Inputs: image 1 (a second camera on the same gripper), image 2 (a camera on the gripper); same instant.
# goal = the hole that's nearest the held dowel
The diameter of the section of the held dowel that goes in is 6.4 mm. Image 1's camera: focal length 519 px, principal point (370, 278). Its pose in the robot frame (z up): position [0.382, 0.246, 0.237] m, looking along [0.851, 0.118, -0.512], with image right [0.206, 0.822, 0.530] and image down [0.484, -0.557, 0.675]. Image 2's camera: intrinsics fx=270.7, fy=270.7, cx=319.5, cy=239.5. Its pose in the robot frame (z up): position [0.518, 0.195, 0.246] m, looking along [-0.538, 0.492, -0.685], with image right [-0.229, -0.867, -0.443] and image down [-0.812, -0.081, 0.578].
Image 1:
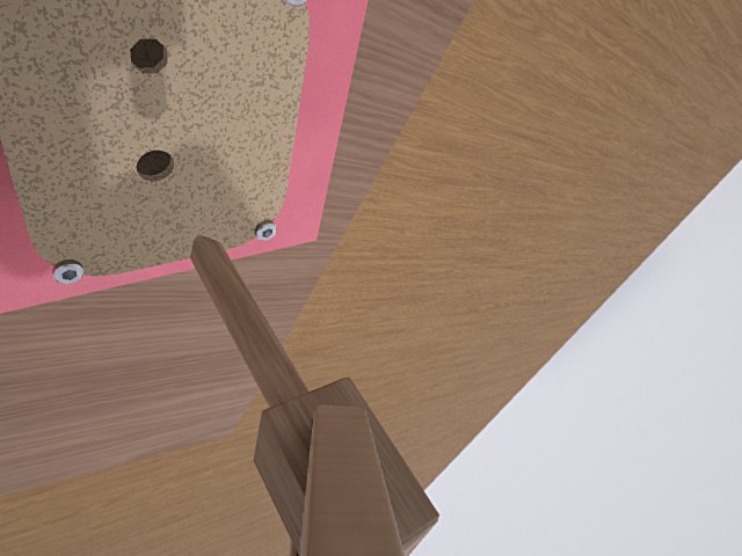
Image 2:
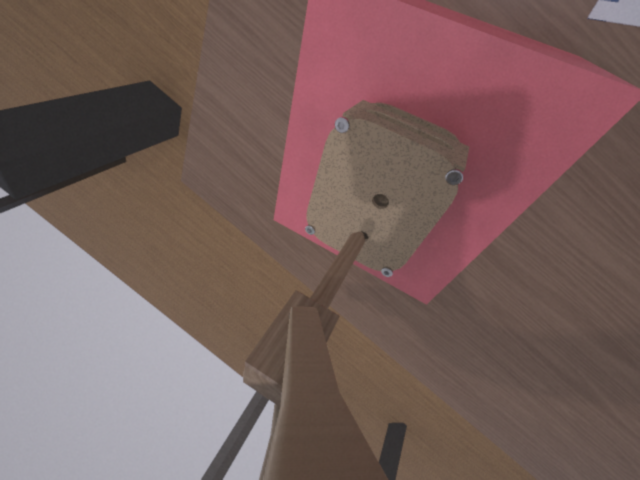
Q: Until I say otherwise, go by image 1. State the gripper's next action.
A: It's lined up and straight, so push it straight in.

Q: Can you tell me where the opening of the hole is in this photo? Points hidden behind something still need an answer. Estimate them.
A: (155, 165)

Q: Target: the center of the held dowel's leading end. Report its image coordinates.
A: (199, 240)

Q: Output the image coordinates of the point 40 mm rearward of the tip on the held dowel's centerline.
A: (293, 406)

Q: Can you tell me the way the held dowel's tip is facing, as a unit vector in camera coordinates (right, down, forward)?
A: [-0.53, -0.68, 0.51]

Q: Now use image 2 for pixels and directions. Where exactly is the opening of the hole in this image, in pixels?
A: (380, 201)

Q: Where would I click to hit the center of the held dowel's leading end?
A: (360, 233)

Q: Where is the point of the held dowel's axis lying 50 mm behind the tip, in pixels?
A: (299, 335)

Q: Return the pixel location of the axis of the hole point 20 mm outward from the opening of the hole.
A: (366, 224)

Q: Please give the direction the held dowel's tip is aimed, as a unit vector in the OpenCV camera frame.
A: [0.44, -0.58, 0.69]

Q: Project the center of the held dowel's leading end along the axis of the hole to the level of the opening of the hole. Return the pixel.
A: (379, 202)

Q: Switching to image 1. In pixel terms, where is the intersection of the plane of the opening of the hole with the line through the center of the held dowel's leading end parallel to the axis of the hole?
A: (156, 163)

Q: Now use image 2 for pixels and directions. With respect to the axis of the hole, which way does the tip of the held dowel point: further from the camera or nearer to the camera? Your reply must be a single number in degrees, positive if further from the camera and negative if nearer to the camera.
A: 0
